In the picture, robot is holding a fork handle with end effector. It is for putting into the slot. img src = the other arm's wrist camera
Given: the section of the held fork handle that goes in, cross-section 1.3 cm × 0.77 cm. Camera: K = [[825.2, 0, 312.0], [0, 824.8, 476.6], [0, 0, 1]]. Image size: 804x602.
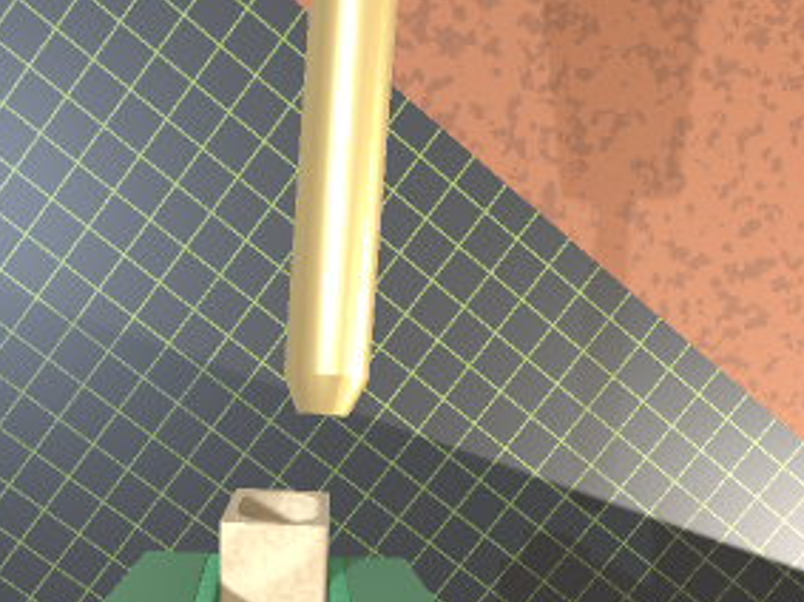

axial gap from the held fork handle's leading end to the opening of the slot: 12 mm
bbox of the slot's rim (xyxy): [236, 492, 319, 521]
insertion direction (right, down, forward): [-0.04, 0.98, 0.20]
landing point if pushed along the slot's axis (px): (317, 522)
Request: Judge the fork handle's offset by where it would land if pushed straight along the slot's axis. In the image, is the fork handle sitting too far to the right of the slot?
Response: Yes
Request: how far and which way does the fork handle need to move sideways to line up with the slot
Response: 4 mm left
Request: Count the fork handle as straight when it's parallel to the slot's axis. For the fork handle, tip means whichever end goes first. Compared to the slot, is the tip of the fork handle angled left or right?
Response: Left.
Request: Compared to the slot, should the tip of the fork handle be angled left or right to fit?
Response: Right.
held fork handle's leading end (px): (322, 414)
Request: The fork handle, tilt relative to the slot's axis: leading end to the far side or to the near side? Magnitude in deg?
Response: 7.6 deg to the near side
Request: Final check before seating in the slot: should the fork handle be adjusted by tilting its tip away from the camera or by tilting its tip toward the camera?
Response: It should be adjusted by tilting its tip 7.6° away from the camera.
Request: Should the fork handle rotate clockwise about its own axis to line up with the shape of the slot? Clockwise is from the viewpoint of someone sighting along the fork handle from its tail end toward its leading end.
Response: yes
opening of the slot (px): (279, 505)
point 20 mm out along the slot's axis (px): (284, 336)
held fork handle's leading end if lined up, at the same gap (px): (282, 405)
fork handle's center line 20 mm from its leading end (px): (335, 226)
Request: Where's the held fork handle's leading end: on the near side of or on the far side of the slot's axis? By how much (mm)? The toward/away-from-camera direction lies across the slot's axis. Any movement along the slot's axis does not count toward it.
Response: 7 mm to the near side
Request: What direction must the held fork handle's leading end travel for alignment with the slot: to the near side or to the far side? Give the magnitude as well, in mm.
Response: 7 mm to the far side
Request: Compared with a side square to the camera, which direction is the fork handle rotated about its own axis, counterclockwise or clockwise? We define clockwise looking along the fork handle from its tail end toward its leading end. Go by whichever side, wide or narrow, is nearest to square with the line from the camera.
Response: counterclockwise
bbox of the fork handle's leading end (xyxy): [297, 412, 347, 416]
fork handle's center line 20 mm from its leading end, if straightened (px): (330, 222)
